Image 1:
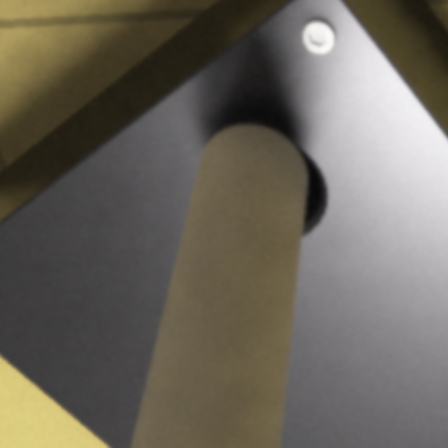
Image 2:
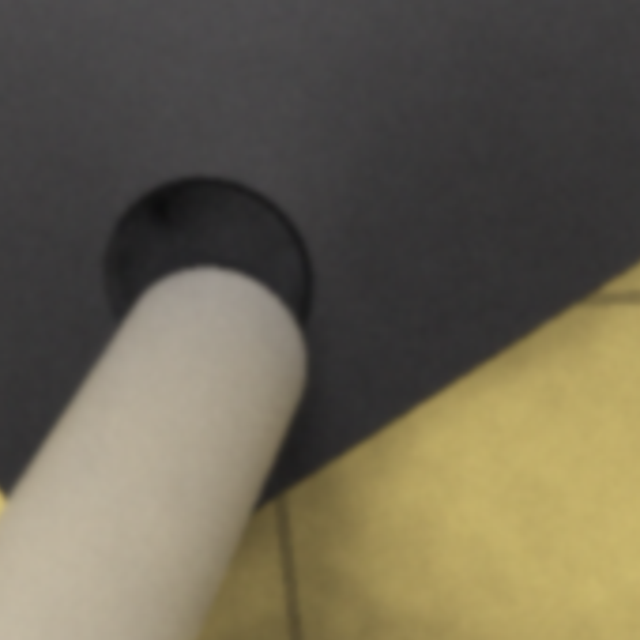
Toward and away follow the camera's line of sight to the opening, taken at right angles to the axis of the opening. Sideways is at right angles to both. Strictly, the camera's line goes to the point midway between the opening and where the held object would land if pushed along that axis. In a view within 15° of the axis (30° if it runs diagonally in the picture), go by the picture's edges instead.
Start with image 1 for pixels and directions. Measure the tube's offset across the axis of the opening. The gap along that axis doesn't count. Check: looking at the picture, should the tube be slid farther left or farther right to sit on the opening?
Farther right
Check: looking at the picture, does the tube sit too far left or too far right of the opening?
Too far left
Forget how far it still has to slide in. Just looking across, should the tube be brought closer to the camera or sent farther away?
farther away
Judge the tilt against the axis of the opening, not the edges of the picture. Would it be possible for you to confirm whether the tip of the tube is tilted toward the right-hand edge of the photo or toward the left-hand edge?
It is tilted toward the left-hand edge.
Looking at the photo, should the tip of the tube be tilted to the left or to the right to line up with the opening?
To the right.
